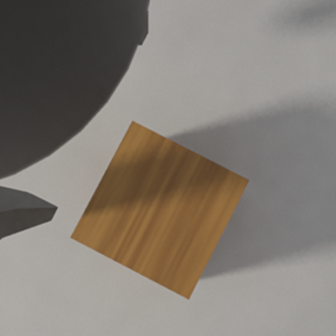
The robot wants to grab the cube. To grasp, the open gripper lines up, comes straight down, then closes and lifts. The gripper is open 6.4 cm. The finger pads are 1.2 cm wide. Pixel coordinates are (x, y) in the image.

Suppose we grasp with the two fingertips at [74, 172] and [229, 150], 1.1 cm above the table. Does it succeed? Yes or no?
No
